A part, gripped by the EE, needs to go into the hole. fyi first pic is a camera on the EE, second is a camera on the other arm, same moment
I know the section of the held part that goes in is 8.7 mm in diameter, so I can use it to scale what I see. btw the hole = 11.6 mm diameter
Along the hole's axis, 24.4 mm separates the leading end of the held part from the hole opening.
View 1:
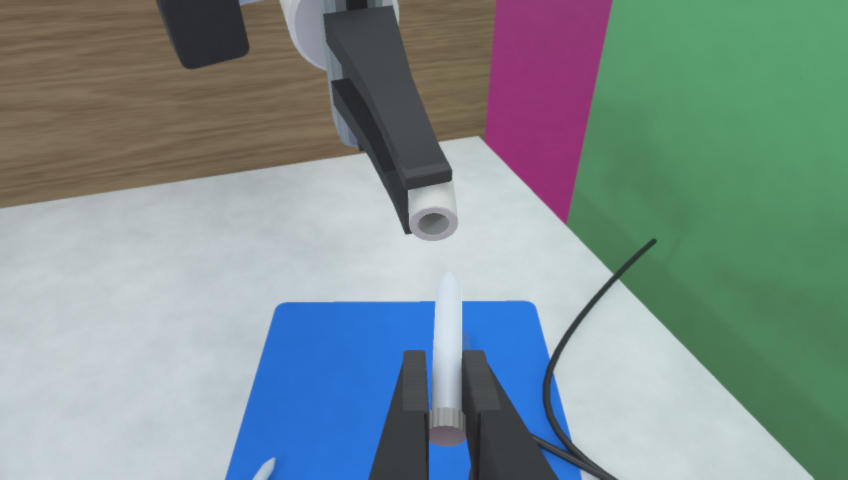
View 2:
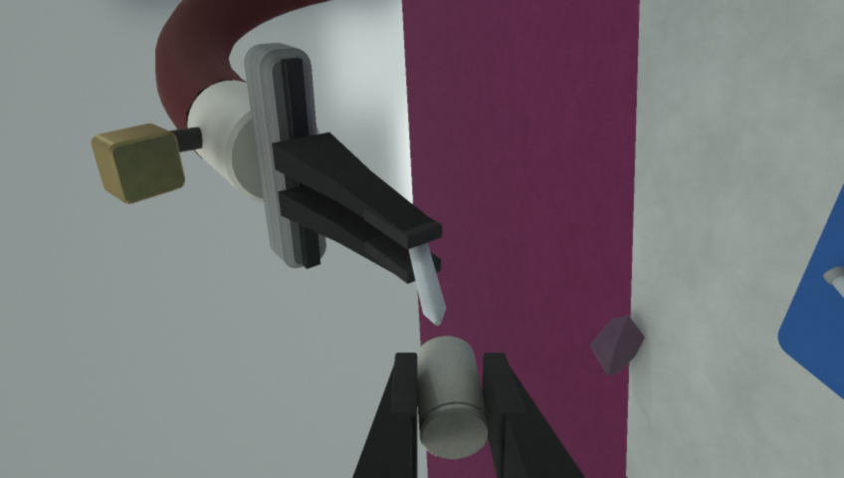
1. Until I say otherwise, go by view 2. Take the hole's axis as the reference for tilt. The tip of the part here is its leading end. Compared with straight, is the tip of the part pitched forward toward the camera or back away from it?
The tip is pitched back away from the camera.
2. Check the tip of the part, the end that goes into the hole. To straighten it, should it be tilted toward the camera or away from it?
Toward the camera
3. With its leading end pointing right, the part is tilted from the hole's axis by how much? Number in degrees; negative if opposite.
5
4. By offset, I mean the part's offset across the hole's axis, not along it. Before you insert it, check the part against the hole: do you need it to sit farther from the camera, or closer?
Closer
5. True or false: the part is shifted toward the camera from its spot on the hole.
False
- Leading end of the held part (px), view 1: [449, 274]
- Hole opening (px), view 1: [433, 224]
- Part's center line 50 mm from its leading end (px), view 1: [446, 401]
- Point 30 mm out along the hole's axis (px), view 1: [438, 287]
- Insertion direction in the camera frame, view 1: [-0.04, -0.73, 0.68]
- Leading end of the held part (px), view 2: [437, 323]
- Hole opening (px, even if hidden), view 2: [444, 359]
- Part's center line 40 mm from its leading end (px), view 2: [421, 259]
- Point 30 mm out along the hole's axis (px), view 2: [437, 304]
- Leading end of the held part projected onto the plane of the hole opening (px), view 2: [443, 369]
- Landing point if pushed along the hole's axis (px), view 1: [444, 224]
